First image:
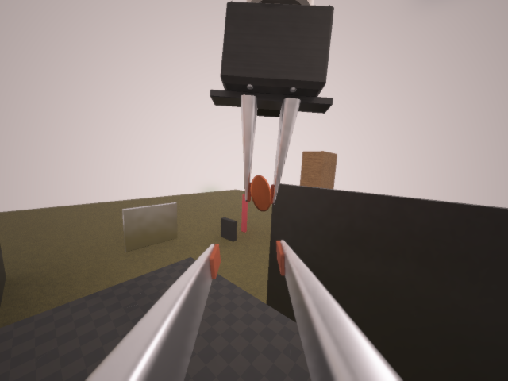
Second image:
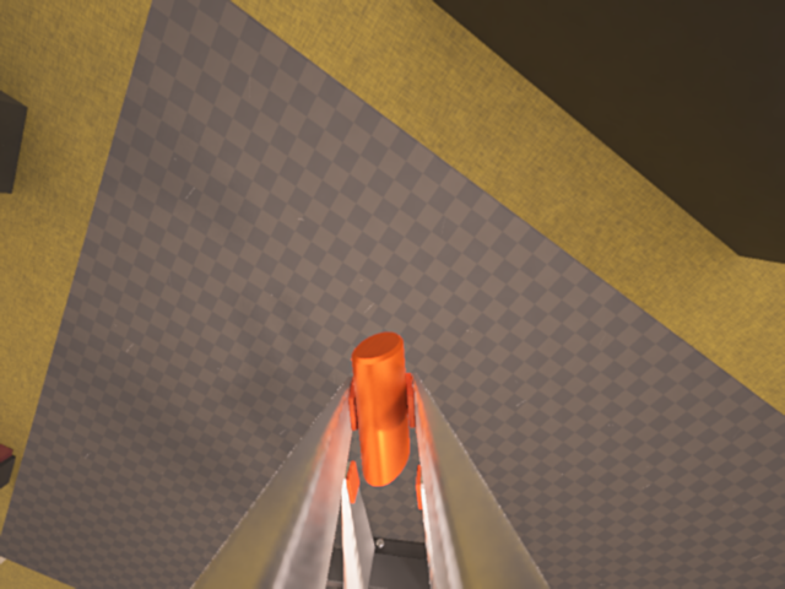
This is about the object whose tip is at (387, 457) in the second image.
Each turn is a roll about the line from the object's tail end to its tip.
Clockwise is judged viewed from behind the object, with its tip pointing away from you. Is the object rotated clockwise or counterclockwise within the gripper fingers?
Clockwise
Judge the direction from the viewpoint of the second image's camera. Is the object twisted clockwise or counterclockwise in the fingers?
Clockwise
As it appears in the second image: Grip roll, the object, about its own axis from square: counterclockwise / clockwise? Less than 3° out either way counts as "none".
Clockwise
